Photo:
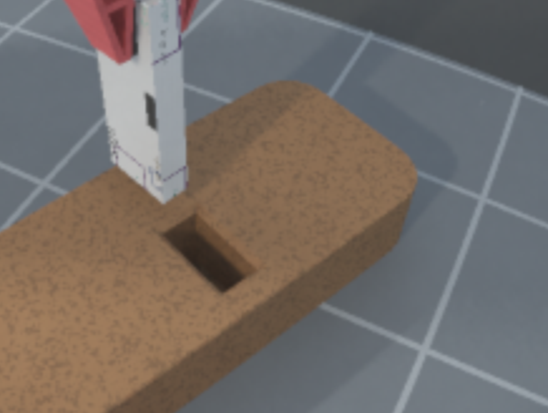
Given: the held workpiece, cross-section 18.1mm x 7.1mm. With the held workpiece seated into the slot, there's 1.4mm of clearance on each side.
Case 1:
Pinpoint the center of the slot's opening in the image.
(208, 247)
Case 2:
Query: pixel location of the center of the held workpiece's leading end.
(149, 174)
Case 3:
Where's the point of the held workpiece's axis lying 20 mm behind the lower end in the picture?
(142, 107)
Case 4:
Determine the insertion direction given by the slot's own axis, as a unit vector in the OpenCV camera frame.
[-0.01, 0.62, 0.78]
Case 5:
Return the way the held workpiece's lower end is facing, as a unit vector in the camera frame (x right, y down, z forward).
[0.01, 0.62, 0.78]
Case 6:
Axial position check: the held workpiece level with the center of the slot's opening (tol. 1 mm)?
no
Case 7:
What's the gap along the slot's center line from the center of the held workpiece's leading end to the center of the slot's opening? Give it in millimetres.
5 mm
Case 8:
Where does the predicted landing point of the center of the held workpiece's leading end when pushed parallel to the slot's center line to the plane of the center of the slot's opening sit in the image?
(150, 190)
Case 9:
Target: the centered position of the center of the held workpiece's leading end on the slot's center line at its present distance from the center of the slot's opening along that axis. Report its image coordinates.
(208, 232)
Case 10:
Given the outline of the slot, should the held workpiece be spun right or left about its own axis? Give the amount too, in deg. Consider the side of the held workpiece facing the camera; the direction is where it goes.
3 degrees left
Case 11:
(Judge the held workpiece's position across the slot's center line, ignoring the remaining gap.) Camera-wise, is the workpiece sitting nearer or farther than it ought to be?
farther
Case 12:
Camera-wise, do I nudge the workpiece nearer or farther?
nearer
